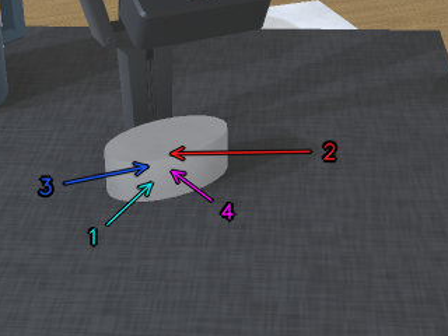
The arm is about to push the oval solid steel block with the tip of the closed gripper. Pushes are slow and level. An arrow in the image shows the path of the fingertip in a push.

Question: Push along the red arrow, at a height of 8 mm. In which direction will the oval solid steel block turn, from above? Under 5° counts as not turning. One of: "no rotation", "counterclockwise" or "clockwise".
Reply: counterclockwise
